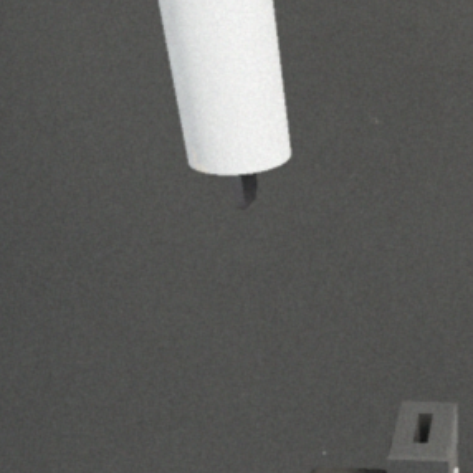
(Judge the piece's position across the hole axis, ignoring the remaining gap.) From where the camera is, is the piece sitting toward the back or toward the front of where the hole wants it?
back

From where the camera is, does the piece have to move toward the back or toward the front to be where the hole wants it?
front

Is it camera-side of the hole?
No.

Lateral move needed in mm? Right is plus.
21 mm

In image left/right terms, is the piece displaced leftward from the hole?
Yes
